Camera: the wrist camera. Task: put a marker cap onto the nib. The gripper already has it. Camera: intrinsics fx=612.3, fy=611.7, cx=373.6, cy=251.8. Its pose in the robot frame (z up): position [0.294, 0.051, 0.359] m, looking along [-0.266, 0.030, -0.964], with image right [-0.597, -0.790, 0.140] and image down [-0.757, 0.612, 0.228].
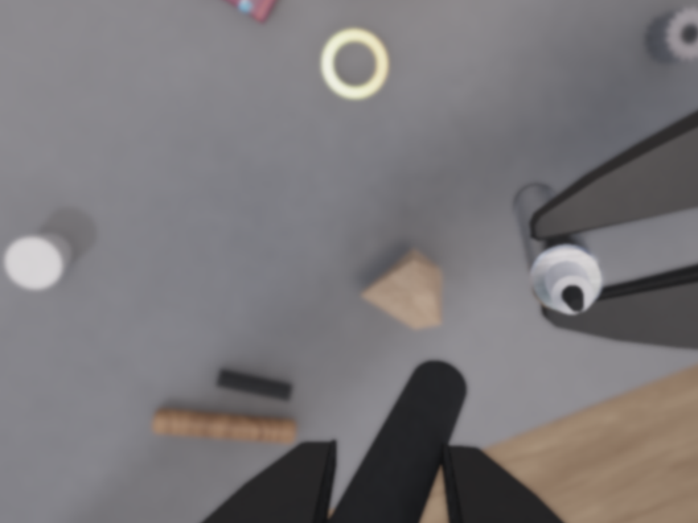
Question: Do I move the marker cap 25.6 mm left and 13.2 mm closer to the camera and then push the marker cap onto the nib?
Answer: Not yet. That move goes the wrong way. Tilt the marker cap's back end 9 deg right, pivoting on its leading end. Move the marker cap 25.6 mm right and 13.2 mm closer to the camera. Then slide it straight on.

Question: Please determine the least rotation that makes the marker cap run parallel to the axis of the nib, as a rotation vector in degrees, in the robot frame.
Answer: [8, -4, 0]

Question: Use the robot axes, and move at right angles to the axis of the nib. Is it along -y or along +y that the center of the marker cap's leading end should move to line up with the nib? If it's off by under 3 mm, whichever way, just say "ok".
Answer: -y

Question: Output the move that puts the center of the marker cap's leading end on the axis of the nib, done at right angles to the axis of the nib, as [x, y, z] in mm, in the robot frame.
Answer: [-0.7, -27.7, 7.9]

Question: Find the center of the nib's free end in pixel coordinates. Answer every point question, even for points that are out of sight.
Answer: [576, 305]

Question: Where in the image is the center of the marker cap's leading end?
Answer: [438, 385]

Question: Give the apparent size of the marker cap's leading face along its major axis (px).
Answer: 59 px

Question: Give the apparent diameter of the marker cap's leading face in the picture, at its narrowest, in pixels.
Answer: 50 px

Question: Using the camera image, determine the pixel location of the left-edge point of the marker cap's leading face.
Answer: [410, 384]

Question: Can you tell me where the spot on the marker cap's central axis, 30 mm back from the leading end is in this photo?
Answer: [391, 486]

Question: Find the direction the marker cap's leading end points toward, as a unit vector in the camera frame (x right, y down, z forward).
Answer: [0.32, -0.28, 0.91]

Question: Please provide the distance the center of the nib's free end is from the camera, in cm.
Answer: 11.5 cm

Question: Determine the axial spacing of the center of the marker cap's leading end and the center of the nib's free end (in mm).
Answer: 2.9 mm

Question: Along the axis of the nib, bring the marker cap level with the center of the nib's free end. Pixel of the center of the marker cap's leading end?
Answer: [439, 378]

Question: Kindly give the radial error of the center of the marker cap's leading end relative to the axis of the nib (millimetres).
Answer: 28.8 mm
